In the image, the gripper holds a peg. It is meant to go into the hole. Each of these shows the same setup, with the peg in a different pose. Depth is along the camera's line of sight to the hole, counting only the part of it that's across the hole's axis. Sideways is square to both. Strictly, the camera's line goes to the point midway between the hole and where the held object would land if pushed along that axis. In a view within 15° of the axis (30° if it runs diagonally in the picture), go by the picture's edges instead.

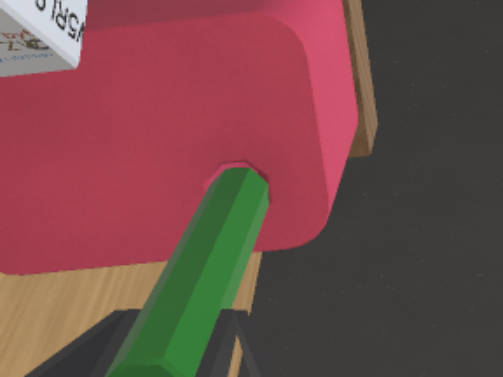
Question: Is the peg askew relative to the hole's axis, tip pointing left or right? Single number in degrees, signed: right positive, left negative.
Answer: -3

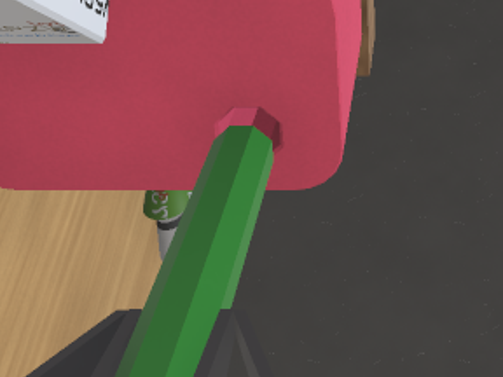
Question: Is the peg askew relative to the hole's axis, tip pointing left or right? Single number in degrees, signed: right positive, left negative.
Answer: 0

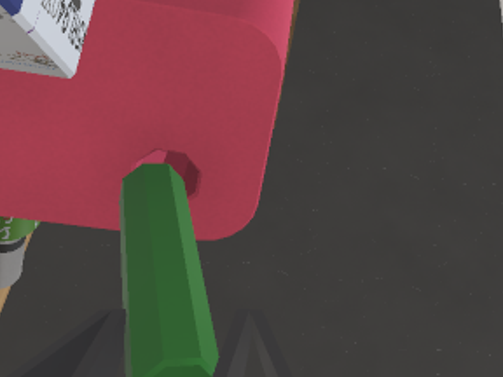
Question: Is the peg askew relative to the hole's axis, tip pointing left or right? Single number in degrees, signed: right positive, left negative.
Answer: -12

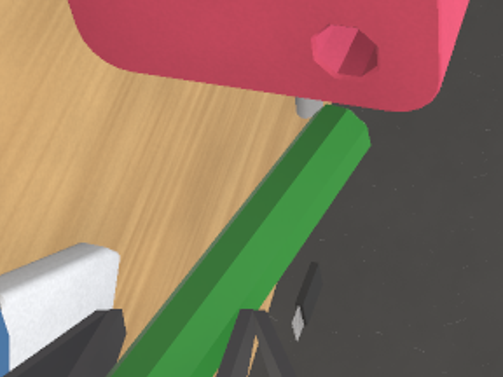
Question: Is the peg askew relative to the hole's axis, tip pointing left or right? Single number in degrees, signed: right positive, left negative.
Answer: 10

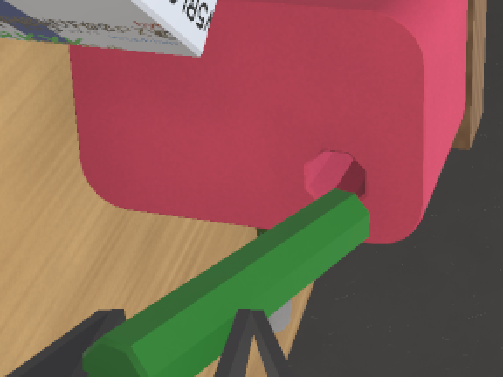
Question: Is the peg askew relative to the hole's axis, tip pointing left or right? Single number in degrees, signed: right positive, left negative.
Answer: 15

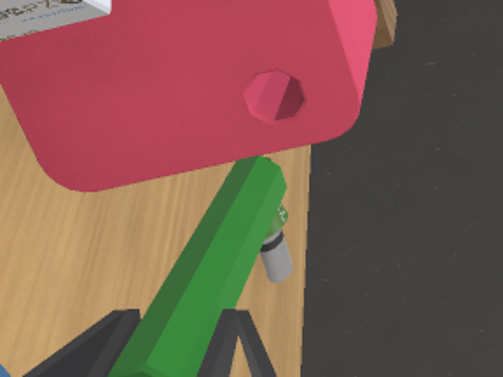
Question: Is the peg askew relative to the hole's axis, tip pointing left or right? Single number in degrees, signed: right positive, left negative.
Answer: 4

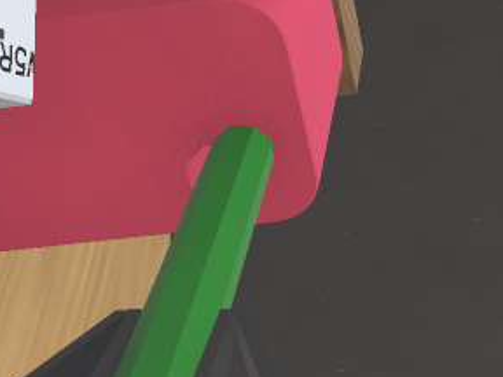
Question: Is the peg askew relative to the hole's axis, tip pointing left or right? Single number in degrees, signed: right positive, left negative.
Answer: 0

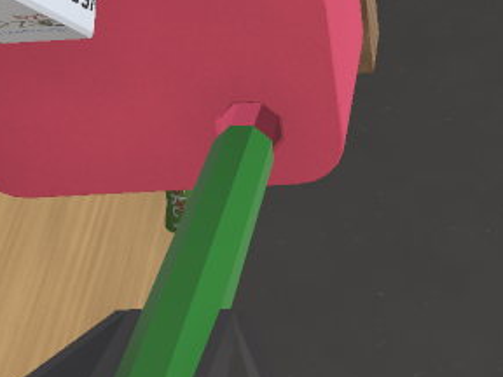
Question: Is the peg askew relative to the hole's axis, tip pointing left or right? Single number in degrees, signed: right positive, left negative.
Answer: -1
